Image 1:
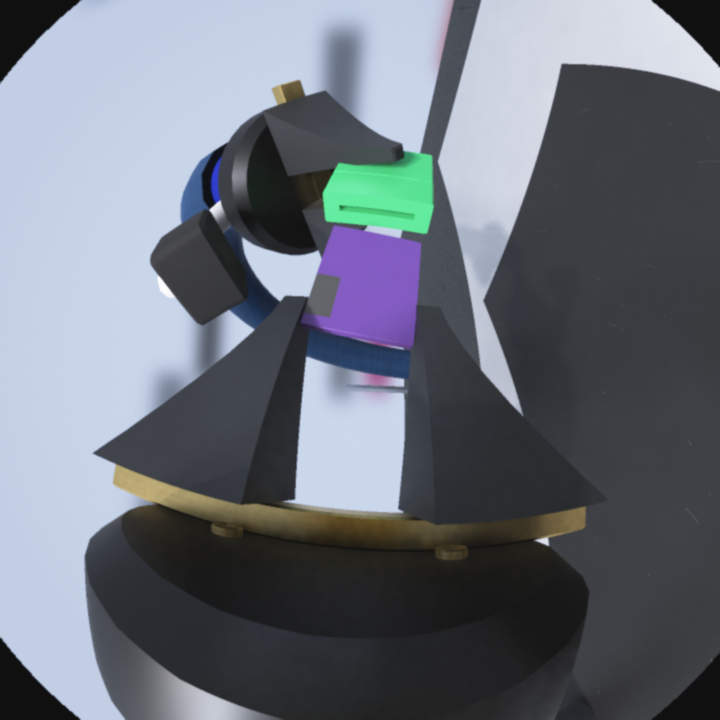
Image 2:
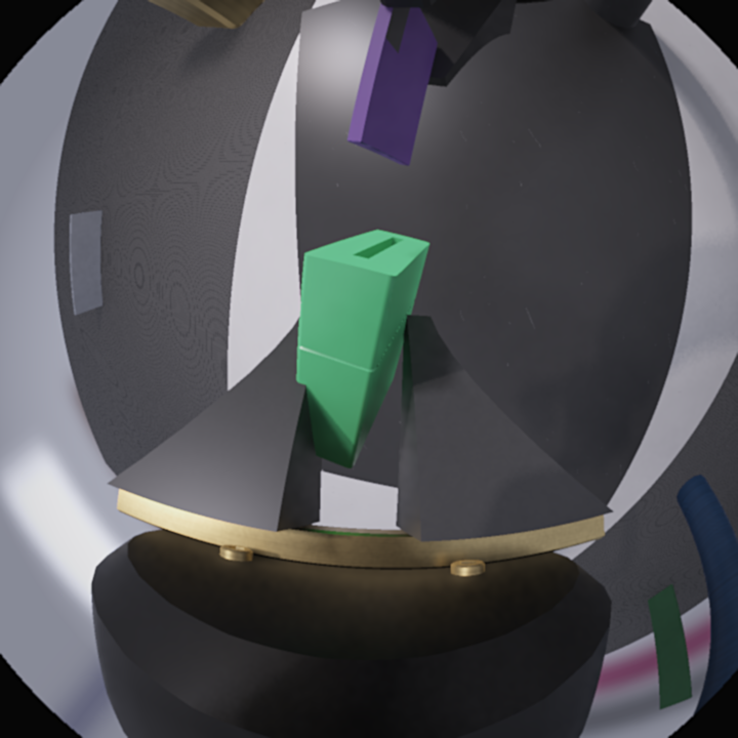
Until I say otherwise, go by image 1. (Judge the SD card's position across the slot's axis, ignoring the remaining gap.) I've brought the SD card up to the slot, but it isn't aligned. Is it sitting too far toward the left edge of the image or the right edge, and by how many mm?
The right edge, 1.7 mm
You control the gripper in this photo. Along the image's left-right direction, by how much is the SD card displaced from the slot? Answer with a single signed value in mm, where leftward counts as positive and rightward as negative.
-1.7 mm
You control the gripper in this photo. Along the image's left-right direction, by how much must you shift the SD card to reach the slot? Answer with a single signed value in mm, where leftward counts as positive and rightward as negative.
+1.7 mm
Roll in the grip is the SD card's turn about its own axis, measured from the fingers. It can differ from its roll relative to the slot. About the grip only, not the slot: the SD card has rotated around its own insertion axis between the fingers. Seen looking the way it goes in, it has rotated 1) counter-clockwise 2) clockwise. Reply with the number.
2
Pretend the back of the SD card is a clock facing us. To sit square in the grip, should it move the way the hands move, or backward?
It should move backward, 5°.
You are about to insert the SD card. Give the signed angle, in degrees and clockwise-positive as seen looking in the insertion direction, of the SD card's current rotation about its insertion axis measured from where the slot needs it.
+5°
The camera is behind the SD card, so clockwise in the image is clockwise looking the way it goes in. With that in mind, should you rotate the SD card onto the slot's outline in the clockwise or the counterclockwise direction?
Rotate it in the counterclockwise direction.
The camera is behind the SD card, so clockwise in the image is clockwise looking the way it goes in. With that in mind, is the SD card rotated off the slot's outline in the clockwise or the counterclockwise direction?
It's rotated off in the clockwise direction.
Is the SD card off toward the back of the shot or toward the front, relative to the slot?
Toward the front
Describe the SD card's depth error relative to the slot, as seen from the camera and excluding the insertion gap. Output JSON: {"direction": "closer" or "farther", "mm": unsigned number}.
{"direction": "closer", "mm": 3.9}
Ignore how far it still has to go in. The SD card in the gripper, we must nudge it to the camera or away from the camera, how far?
Away from the camera, 3.9 mm.
